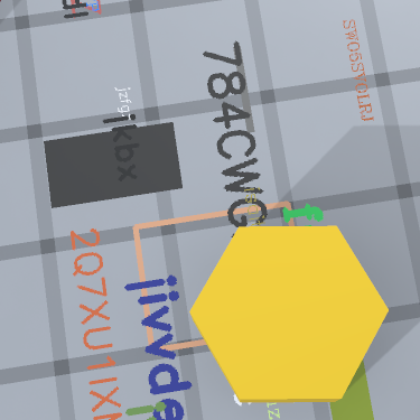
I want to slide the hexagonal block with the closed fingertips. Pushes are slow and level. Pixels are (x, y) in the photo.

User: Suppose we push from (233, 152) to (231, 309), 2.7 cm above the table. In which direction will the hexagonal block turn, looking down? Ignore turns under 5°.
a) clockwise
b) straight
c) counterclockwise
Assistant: c
